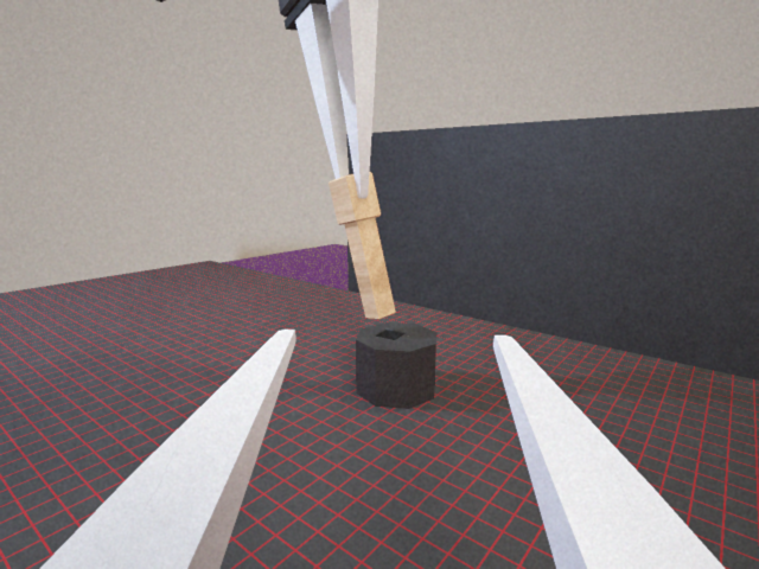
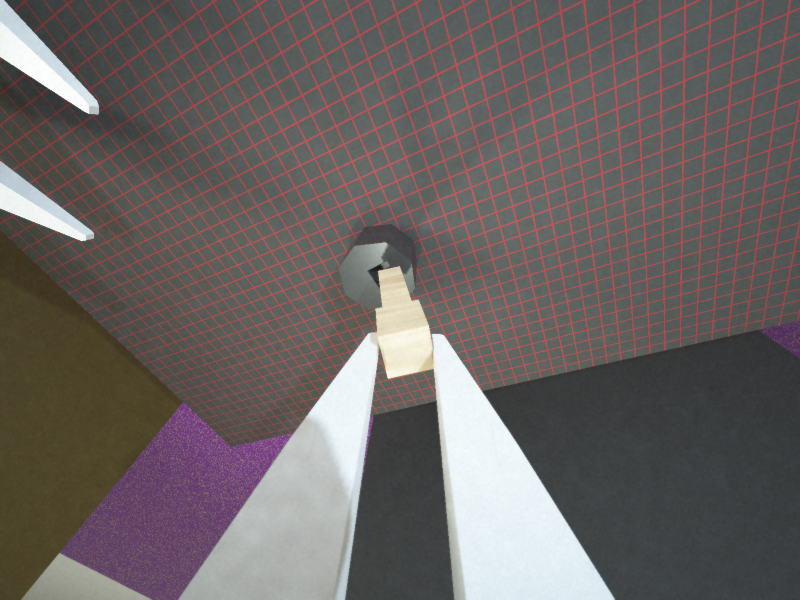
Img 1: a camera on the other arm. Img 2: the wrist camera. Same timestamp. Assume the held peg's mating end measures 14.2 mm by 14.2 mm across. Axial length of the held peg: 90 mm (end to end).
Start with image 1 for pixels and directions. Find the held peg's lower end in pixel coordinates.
(380, 315)
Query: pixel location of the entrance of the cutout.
(390, 334)
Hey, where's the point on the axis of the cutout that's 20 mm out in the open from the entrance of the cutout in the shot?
(390, 304)
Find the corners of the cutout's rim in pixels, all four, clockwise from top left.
(374, 335), (385, 328), (405, 332), (394, 339)
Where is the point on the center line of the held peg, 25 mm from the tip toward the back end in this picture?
(372, 278)
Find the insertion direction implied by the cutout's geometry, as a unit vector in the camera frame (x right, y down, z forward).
[-0.01, 0.97, 0.24]
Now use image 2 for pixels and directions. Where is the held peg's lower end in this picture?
(391, 278)
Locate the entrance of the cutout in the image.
(383, 275)
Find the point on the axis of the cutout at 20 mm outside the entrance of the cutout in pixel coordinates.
(379, 289)
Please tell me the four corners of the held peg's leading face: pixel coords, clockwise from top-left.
(378, 271), (399, 266), (403, 286), (383, 290)
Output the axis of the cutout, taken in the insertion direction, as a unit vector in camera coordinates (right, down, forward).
[0.08, -0.52, 0.85]
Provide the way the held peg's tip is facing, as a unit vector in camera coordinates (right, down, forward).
[-0.10, -0.39, 0.92]
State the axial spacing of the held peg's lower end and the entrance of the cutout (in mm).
11
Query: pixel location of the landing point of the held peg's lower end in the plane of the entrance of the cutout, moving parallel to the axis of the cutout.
(392, 270)
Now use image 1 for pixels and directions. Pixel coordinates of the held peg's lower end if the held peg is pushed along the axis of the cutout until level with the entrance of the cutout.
(380, 331)
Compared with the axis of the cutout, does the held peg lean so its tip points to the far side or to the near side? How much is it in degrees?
5 deg to the near side
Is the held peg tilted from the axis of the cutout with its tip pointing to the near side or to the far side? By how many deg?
5 deg to the near side
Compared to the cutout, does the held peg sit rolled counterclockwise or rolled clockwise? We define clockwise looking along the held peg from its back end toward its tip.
Clockwise
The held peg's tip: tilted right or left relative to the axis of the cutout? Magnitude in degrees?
13 deg right
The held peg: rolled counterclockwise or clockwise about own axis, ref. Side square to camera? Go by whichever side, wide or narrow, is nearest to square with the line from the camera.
Counterclockwise
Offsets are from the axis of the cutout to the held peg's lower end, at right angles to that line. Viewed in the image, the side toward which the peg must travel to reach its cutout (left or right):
Right
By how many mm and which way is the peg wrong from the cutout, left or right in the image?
6 mm left
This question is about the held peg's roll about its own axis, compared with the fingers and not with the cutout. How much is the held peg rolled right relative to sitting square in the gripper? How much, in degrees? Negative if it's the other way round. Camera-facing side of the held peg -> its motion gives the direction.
12
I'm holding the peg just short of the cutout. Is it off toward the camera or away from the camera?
It's off away from the camera.
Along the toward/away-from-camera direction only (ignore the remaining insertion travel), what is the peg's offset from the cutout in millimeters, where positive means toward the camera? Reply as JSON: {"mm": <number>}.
{"mm": -4}
